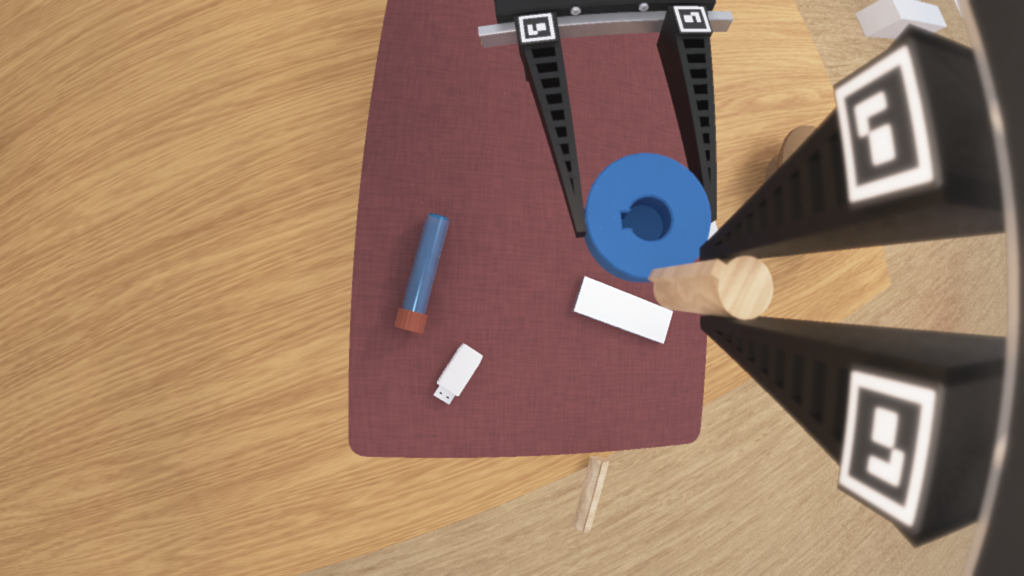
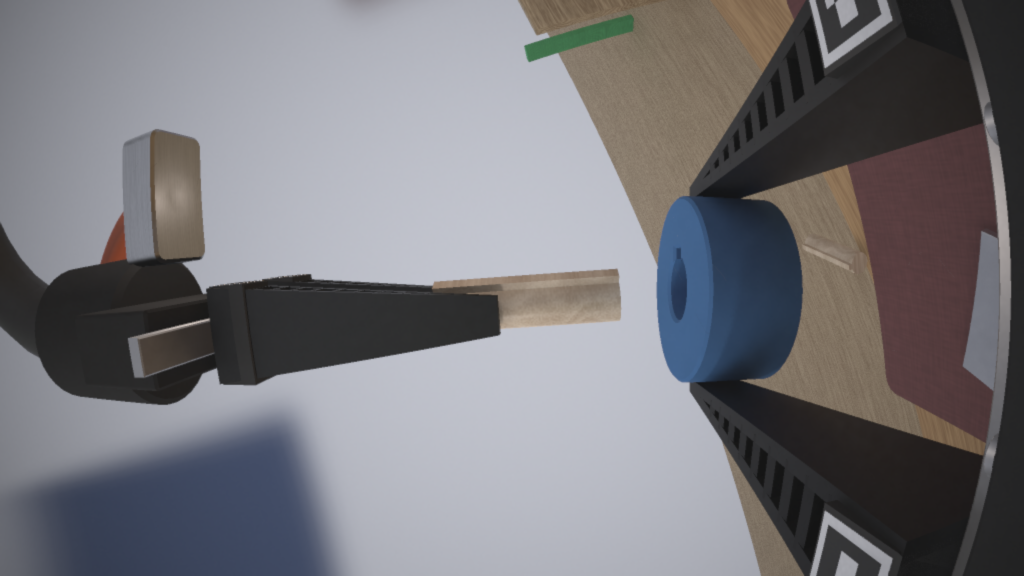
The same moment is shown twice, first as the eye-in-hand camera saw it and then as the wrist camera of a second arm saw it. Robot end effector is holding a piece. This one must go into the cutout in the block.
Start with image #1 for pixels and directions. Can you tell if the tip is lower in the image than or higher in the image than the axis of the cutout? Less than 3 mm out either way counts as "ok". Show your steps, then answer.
Tip at (673, 288), cutout at (650, 218)
Gap along the axis ≈ 12.9 mm
Pushed straight in, it lands at (666, 289)
Its miss has a component of 71.3 px down in the image
Scale that way ≈ 2.41 px/mm
Offset = 71.3 / 2.41 = 29.6 mm
So: Lower

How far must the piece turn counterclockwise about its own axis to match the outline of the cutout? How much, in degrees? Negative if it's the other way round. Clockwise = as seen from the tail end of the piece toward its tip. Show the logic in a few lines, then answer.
Across its tip, its midline runs from (663, 306) to (683, 270)
Matched to the cutout, that would run from (674, 309) to (671, 267)
So it's rolled about 34° clockwise
So: 34

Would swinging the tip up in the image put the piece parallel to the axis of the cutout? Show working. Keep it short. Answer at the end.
Tip at (673, 288)
50 mm back along its center line: (725, 287)
If it were straight, that would be at (713, 282)
The difference has a component of 5.8 px down in the image
At about 3.5 px/mm, that's 5.8 / 3.5 = 1.7 mm
Its tail end leans asin(1.7 / 50) = 2° that way, so its tip points up in the image
So: No

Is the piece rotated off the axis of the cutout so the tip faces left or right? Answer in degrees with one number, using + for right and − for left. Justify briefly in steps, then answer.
Tip at (673, 288)
50 mm back along its center line: (725, 287)
If it were straight, that would be at (713, 282)
The difference has a component of 11.8 px right
At about 3.21 px/mm, that's 11.8 / 3.21 = 3.7 mm
Its tail end leans asin(3.7 / 50) = 4° that way, so its tip points left
So: -4
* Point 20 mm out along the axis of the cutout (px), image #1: (659, 208)
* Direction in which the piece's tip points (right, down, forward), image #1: [0.02, 0.00, 1.00]
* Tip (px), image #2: (617, 297)
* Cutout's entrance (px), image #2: (676, 288)
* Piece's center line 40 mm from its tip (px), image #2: (505, 305)
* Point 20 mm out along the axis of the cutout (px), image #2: (610, 288)
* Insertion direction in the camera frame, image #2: [1.00, 0.00, -0.05]
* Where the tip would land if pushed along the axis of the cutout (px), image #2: (652, 297)

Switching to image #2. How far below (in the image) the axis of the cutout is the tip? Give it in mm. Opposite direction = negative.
3.0
